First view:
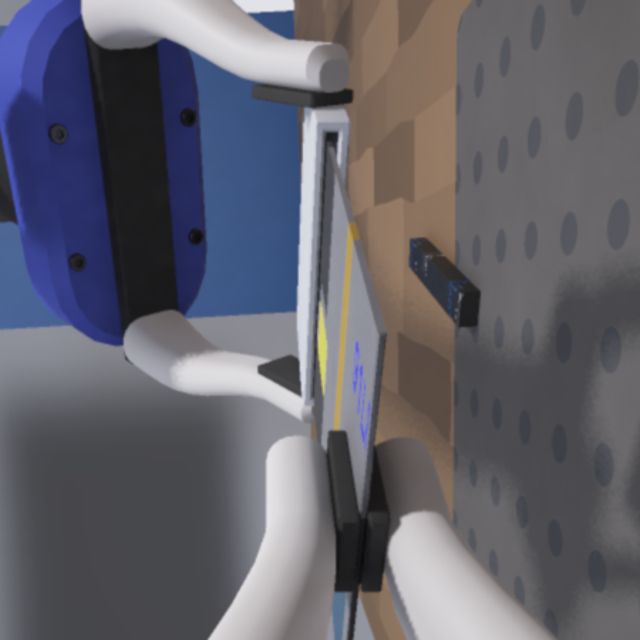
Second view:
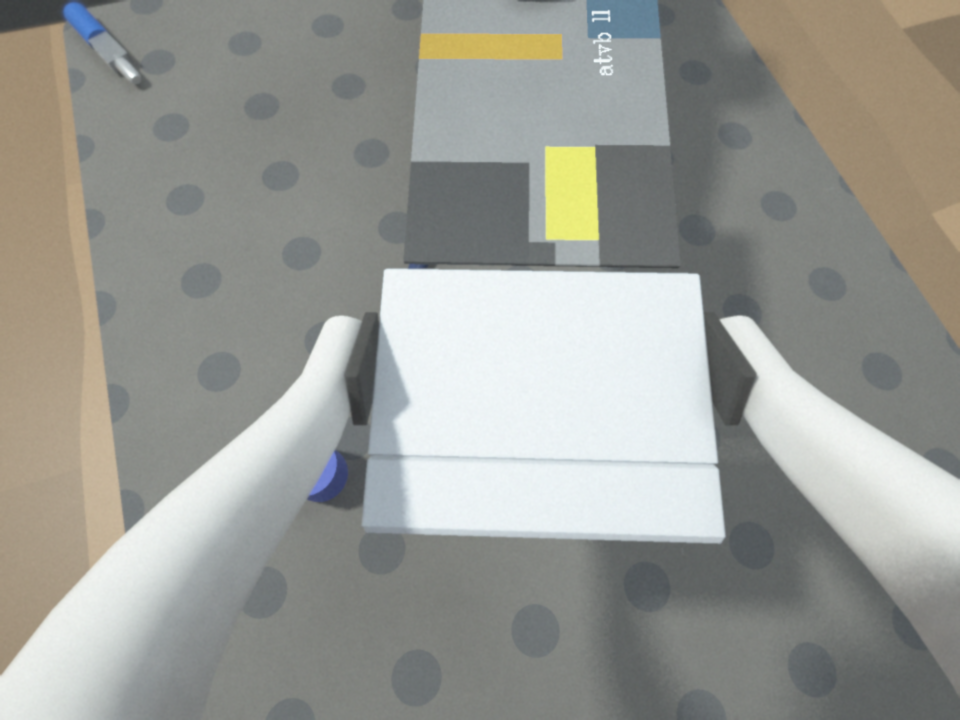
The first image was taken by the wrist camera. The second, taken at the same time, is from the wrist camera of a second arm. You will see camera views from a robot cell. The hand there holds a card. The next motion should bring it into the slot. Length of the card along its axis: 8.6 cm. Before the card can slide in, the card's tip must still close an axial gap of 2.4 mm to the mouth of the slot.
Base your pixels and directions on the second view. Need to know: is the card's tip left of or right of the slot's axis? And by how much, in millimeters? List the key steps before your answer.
Tip at (540, 265), slot at (539, 278)
Gap along the axis ≈ 2.4 mm
Pushed straight in, it lands at (540, 276)
Its miss has a component of 1.5 px right
Scale that way ≈ 5.16 px/mm
Offset = 1.5 / 5.16 = 0.3 mm
Final answer: right, 0.3 mm

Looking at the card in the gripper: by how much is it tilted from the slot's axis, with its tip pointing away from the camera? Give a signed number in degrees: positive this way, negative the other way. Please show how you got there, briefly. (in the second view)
Tip at (540, 265)
50 mm back along its center line: (539, 62)
If it were straight, that would be at (539, 63)
The difference has a component of 0.6 px toward the camera
At about 3.65 px/mm, that's 0.6 / 3.65 = 0.2 mm
Its rear end leans asin(0.2 / 50) = 0° that way
Final answer: 0

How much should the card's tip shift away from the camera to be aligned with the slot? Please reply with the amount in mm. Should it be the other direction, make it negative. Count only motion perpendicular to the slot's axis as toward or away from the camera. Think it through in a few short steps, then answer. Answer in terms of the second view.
The second view: tip at (540, 265), slot at (539, 278)
The first view: tip at (321, 284), slot at (324, 279)
Let g be the gap along the axis, d the offset away from the second view's camera, and s the offset to the right in the second view
s ≈ 0.3 mm
In the second view it looks 2.4 mm out along the axis: 0.9 g - 0.44 d = 2.4
In the first view it looks -0.6 mm across the axis (right is positive): 0.96 d - 0.29 s = -0.6
Solving: g = 2.4 mm, d = -0.5 mm
Final answer: 0.5
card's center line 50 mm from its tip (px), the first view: (338, 402)
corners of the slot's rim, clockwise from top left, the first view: (325, 132), (338, 132), (323, 398), (312, 398)
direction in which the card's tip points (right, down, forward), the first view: [0.00, -0.60, 0.80]
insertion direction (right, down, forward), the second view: [-0.03, 0.95, -0.30]
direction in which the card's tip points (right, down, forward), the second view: [-0.03, 0.96, -0.29]
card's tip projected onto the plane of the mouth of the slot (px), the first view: (321, 280)
